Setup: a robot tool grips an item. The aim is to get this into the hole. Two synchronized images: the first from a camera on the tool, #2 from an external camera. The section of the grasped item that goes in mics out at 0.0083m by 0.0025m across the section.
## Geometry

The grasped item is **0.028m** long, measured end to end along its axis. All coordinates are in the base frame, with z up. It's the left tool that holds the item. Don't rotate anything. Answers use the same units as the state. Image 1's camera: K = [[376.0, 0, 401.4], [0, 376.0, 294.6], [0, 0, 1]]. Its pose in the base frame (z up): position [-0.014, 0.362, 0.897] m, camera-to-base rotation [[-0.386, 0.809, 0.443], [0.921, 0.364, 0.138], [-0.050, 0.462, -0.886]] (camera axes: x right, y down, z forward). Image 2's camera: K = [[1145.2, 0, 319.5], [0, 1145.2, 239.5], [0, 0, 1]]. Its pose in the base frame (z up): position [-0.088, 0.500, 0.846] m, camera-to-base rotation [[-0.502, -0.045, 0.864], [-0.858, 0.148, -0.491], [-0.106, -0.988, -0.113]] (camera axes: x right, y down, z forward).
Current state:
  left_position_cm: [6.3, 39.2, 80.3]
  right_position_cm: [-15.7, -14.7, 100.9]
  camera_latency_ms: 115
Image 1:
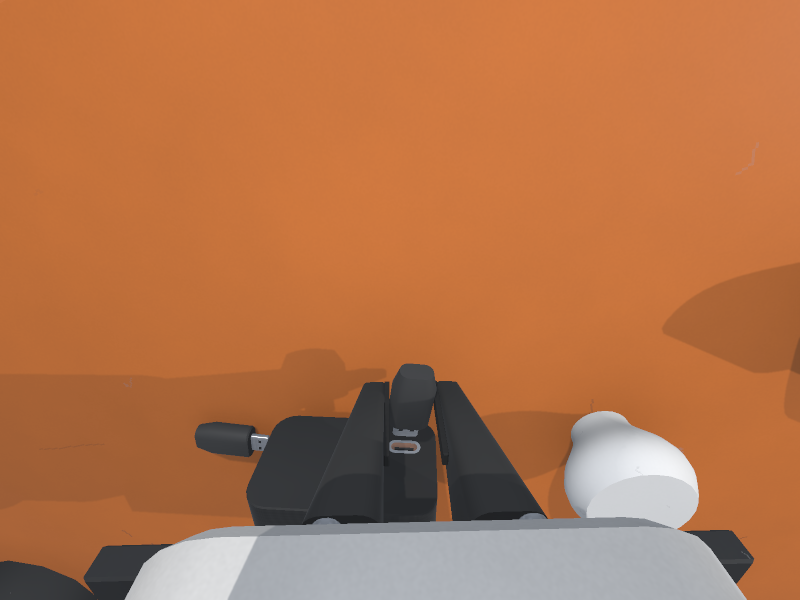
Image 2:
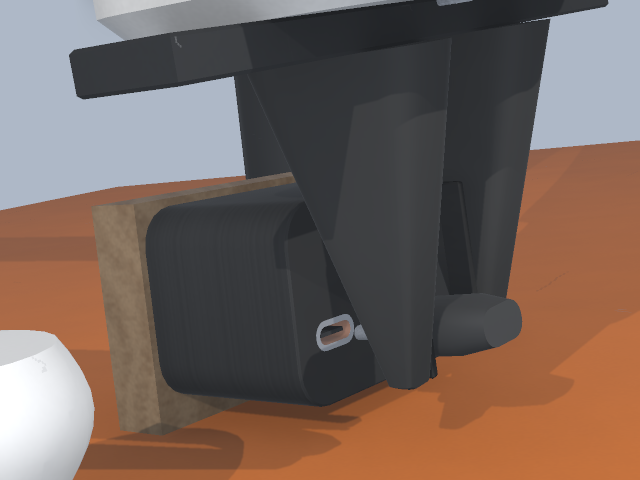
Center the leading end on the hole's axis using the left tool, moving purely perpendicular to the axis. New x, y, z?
[6.3, 39.2, 80.2]
